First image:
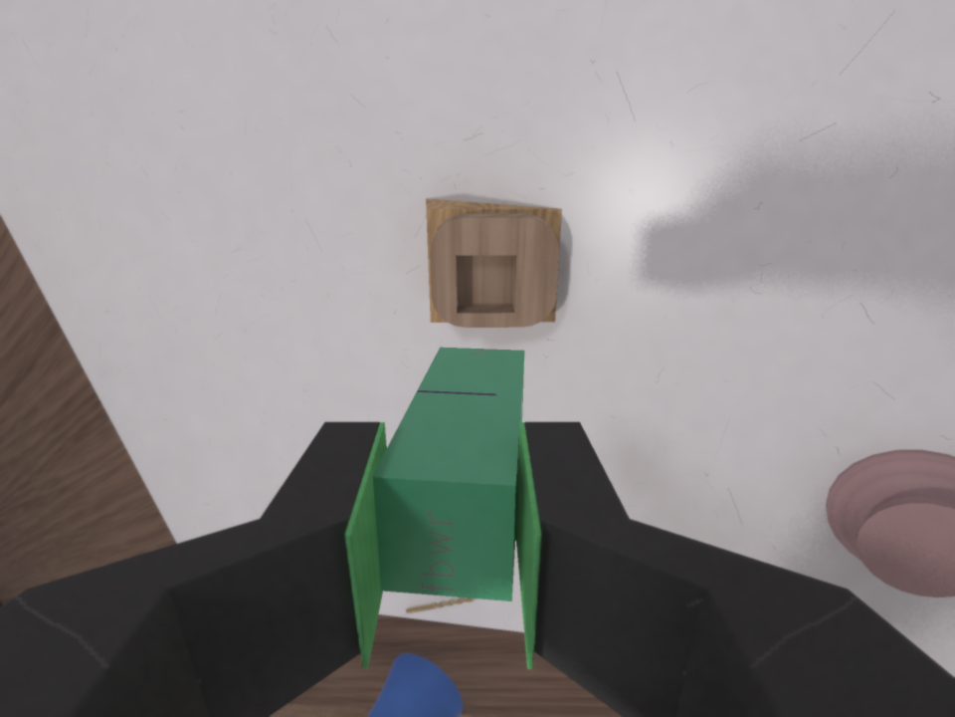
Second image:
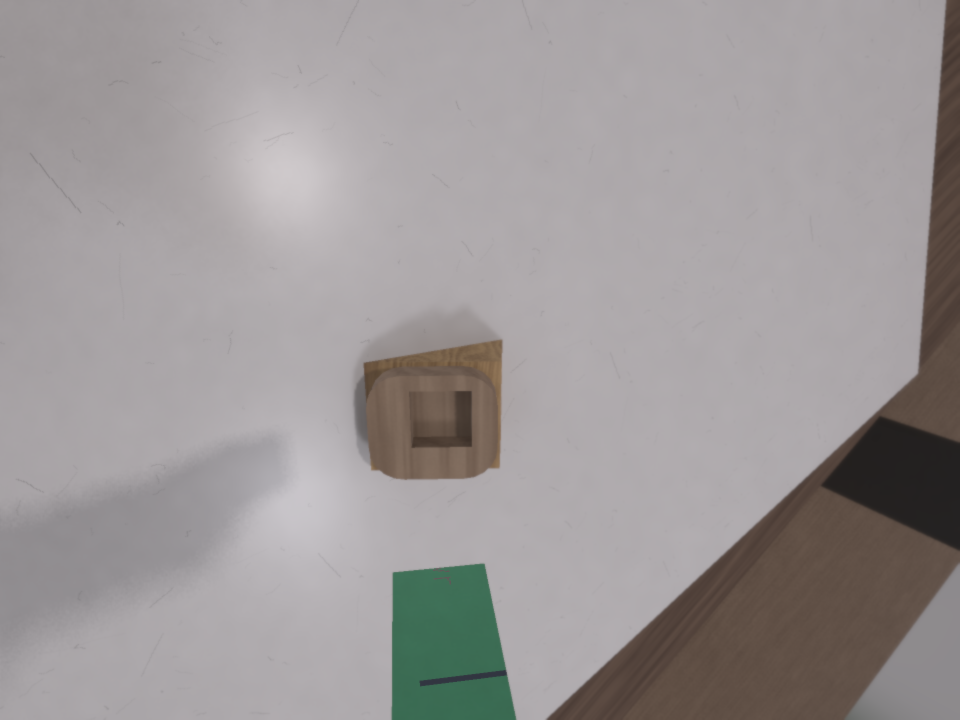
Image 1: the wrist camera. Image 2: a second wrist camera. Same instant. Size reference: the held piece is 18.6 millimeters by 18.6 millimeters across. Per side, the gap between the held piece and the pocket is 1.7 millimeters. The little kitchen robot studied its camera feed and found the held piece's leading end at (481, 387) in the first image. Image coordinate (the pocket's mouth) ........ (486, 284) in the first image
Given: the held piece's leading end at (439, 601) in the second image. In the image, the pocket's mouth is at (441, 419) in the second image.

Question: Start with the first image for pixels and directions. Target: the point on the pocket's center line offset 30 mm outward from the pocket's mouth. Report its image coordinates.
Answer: (487, 311)

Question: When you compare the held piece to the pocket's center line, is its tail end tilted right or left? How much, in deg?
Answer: left, 6°

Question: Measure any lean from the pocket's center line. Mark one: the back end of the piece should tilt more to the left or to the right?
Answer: right

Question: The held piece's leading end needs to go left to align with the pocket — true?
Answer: no

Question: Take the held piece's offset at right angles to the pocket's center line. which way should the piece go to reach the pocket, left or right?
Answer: right

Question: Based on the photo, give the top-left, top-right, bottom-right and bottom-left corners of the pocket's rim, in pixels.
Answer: (455, 255), (516, 255), (514, 312), (456, 313)

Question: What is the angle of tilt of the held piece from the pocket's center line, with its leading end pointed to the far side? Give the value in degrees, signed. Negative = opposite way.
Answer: 4

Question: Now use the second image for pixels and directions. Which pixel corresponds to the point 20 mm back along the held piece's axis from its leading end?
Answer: (448, 692)

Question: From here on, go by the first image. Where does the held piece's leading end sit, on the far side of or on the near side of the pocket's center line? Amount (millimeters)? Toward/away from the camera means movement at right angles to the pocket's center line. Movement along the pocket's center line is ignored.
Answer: near side, 1.5 mm

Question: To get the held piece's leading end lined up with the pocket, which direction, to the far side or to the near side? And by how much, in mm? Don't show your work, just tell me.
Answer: far side, 1.5 mm

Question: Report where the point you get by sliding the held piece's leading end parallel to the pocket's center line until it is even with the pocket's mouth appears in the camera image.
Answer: (478, 281)

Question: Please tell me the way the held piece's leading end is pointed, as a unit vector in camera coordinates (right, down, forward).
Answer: [0.10, -0.34, 0.94]

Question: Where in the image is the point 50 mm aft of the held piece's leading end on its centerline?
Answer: (447, 529)

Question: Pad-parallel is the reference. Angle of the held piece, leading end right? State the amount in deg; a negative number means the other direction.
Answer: 6

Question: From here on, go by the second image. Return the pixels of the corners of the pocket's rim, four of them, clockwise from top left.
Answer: (409, 391), (471, 390), (472, 446), (411, 447)

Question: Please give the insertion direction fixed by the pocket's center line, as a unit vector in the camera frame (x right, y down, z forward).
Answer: [-0.03, -0.33, 0.94]

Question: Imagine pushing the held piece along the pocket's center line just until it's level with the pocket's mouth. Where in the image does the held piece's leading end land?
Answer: (448, 423)
